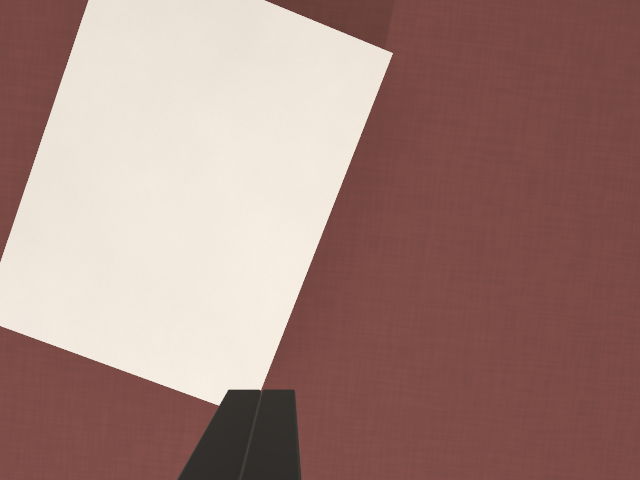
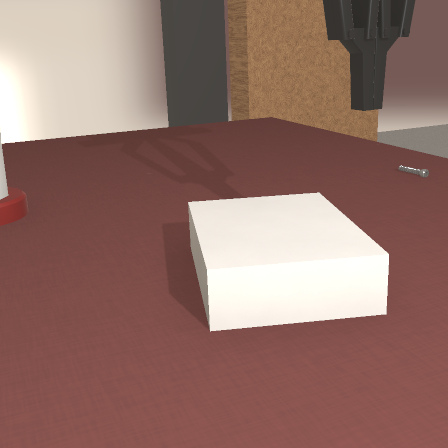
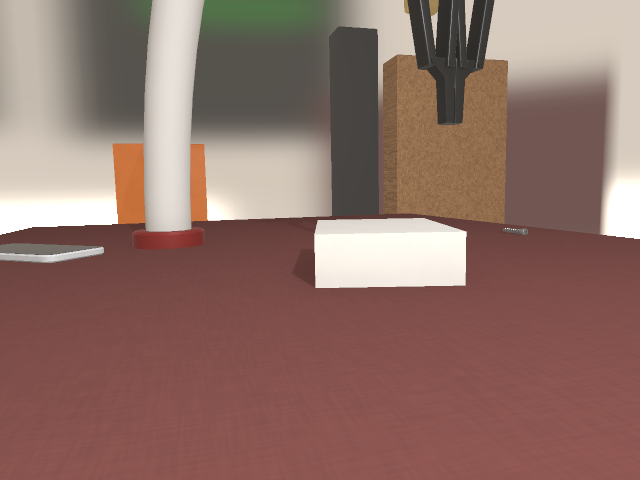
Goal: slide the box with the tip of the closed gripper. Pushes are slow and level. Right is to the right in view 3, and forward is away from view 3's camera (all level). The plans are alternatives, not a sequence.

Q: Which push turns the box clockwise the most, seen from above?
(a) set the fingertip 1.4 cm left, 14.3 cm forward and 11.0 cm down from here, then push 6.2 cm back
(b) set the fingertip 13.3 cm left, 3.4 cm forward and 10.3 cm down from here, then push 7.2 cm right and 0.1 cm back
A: (a)
